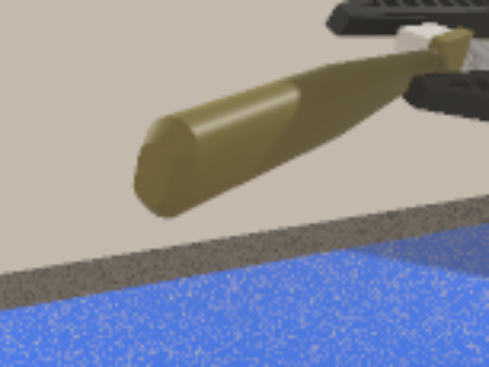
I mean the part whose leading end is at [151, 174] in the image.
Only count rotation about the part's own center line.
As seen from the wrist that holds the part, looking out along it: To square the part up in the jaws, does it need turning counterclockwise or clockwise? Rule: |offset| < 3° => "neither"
counterclockwise
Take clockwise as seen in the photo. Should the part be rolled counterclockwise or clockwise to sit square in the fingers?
clockwise
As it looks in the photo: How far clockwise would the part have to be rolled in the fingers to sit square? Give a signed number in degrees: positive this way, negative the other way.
18
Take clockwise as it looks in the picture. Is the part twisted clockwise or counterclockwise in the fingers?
counterclockwise
